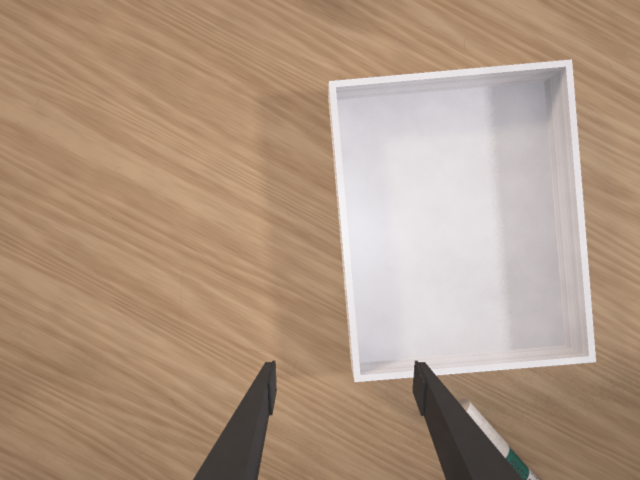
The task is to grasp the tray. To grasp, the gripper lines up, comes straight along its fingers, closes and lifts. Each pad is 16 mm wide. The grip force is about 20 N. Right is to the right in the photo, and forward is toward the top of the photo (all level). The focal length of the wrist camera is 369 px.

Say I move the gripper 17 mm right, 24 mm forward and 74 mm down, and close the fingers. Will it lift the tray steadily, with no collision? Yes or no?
Yes

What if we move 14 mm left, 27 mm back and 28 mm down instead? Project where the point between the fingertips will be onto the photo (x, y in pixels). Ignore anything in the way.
(314, 406)

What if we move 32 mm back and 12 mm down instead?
(343, 432)

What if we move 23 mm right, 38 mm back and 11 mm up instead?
(400, 475)

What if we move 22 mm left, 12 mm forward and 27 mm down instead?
(300, 332)

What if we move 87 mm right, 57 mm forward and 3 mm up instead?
(541, 249)

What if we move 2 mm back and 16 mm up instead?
(347, 395)

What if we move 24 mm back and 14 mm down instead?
(342, 413)

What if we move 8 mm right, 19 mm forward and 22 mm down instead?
(357, 322)
